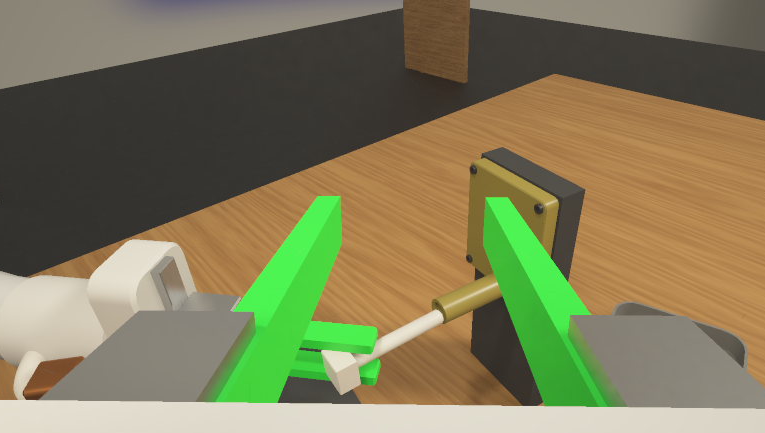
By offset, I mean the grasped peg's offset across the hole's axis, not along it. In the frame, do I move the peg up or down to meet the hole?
up

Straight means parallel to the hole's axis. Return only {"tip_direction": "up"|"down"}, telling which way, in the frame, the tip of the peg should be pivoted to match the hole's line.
{"tip_direction": "down"}

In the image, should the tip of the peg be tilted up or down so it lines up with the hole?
down

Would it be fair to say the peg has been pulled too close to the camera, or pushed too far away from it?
pulled

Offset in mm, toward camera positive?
13.0 mm
